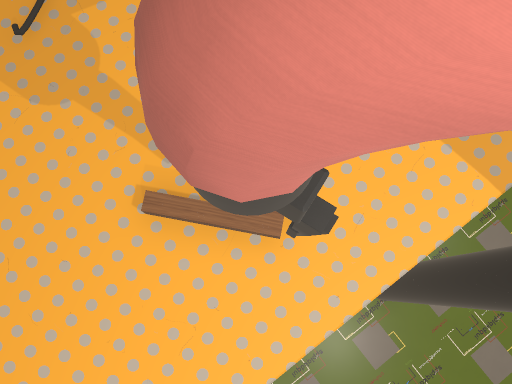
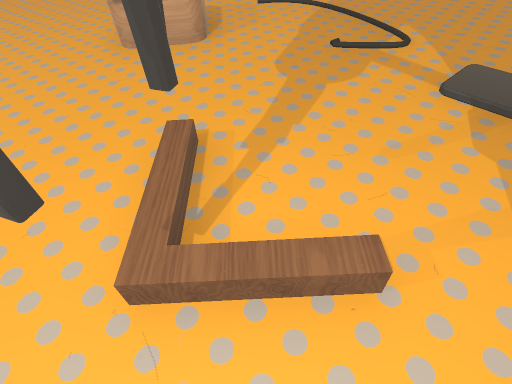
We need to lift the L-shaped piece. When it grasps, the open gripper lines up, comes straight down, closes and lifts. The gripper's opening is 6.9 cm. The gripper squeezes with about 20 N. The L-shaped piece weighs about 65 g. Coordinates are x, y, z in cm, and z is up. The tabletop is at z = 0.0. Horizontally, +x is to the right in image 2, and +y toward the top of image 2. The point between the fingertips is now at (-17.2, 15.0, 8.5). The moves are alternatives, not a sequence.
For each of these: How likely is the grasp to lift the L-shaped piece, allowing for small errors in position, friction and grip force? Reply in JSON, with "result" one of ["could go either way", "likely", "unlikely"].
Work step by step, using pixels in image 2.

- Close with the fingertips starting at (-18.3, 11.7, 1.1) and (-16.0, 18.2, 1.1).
Open fingertips: (122, 304) and (192, 201)
Their height above the table: 1.1 cm
Way in: clear.
The fingers overlap it by 1.0 cm from their tips.
Width at the pads: 6.0 cm
Once gripped, the pads press on it about 20° from head-on.
Weight: about 65 g
Center of mass: (208, 221), 3.0 cm horizontally from the middle of where it's gripped
The pads can hold that.
Answer: {"result": "likely"}

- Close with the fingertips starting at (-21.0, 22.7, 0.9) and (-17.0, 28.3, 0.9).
Open fingertips: (132, 160) and (197, 116)
Their height above the table: 0.9 cm
Way in: clear.
The fingers overlap it by 1.2 cm from their tips.
They meet a corner or a slope.
That's too steep for friction to hold.
Answer: {"result": "unlikely"}
